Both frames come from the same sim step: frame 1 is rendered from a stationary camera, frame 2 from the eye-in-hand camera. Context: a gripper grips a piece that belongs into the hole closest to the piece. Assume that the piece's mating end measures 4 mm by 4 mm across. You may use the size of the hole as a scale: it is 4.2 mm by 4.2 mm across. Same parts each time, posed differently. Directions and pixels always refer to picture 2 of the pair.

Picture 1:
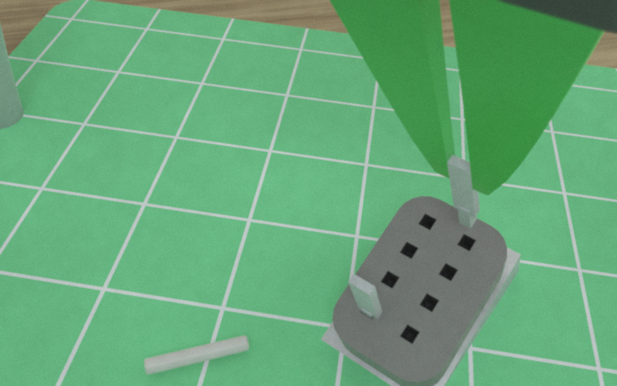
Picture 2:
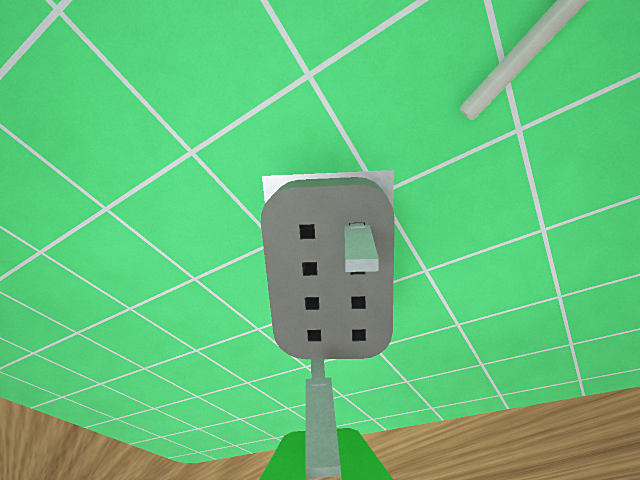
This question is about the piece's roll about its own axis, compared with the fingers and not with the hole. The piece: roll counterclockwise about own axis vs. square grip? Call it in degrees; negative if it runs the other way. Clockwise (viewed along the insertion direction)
0
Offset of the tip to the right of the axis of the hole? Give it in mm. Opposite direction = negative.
2.0
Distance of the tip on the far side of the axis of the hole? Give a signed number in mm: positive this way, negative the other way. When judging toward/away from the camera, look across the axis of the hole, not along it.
2.9
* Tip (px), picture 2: (317, 362)

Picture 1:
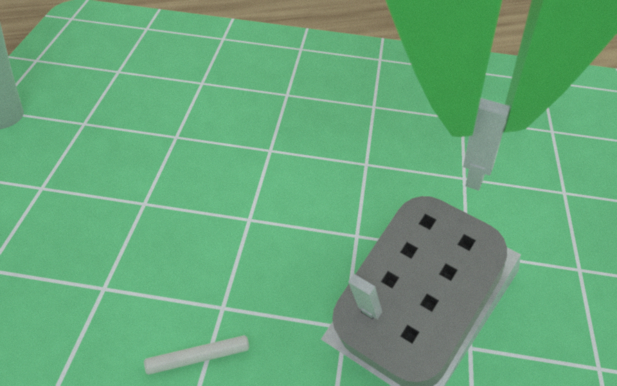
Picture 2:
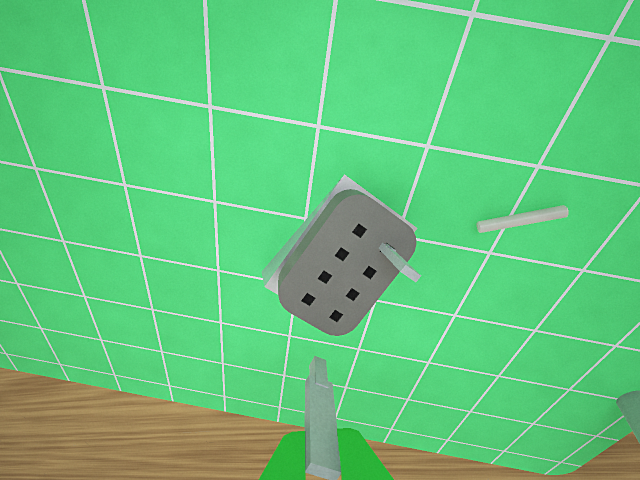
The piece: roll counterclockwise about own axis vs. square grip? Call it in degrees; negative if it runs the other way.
-28
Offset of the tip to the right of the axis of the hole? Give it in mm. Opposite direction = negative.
-0.9
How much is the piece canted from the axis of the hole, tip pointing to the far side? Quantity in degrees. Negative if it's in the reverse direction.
-2
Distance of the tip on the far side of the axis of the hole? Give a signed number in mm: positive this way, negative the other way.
0.9
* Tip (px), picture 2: (317, 362)

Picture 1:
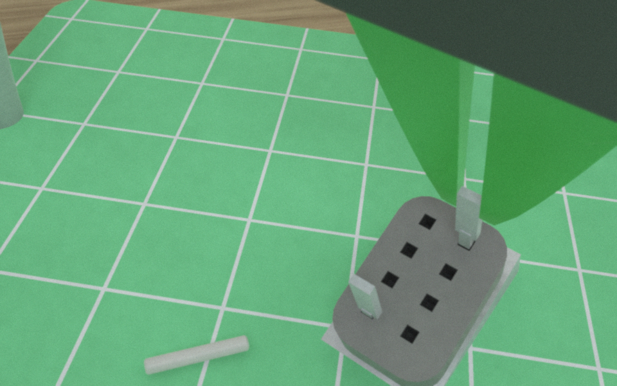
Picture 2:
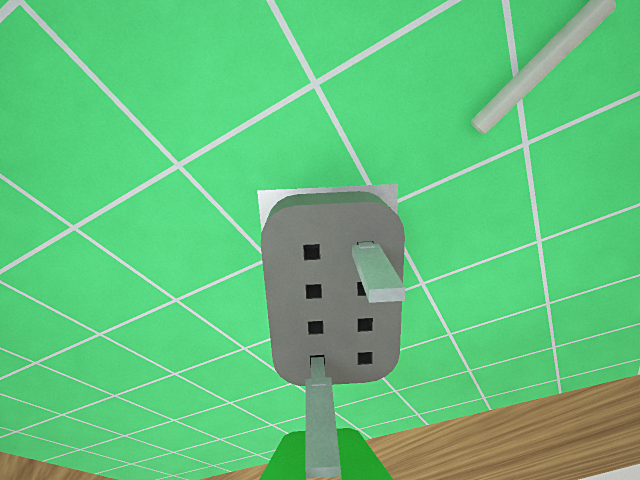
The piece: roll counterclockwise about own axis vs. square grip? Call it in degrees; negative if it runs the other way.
0
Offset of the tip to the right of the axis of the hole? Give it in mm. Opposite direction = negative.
0.0
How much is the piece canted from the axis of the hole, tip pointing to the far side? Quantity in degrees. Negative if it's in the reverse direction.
0
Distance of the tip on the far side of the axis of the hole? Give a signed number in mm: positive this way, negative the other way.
0.0
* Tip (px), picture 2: (317, 362)
